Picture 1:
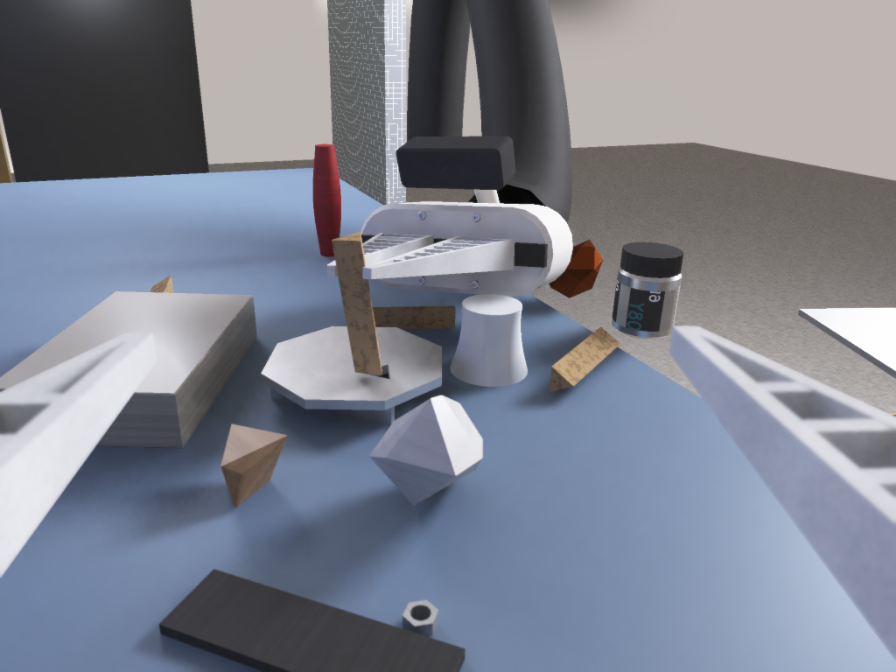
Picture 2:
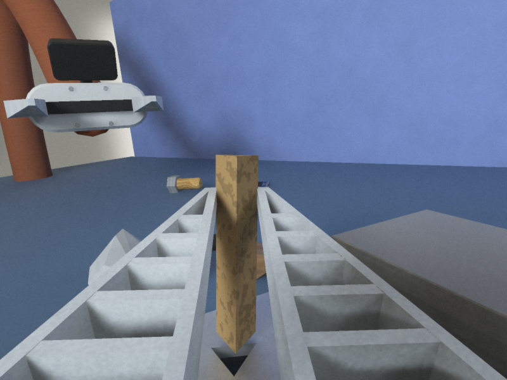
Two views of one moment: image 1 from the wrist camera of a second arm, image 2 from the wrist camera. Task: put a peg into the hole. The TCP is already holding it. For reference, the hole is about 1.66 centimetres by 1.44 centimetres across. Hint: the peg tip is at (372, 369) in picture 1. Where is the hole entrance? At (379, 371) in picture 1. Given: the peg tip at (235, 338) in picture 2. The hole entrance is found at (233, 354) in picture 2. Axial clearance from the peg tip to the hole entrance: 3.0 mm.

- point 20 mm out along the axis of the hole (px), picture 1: (378, 333)
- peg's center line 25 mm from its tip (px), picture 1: (364, 322)
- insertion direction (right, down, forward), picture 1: [-0.02, 0.92, 0.39]
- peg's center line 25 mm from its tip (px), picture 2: (236, 272)
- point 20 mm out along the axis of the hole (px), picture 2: (228, 303)
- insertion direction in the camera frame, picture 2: [0.08, 0.97, 0.22]
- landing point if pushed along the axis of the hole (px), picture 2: (236, 345)
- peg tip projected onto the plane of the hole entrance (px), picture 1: (372, 375)
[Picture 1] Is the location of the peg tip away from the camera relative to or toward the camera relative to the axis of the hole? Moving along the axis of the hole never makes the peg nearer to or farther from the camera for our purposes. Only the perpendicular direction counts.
toward
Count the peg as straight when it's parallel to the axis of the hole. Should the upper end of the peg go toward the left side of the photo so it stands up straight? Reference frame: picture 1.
No
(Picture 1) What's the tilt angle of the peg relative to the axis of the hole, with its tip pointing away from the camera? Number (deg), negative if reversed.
2
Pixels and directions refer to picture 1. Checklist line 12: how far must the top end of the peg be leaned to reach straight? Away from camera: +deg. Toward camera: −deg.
2°
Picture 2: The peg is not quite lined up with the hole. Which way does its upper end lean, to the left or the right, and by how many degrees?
To the right, 6°
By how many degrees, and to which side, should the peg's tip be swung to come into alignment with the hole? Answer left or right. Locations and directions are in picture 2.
6 degrees, right
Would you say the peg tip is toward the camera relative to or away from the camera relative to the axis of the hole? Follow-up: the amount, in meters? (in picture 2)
away, 0.004 m
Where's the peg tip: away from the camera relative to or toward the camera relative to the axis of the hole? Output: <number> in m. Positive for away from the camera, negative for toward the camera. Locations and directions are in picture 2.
0.004
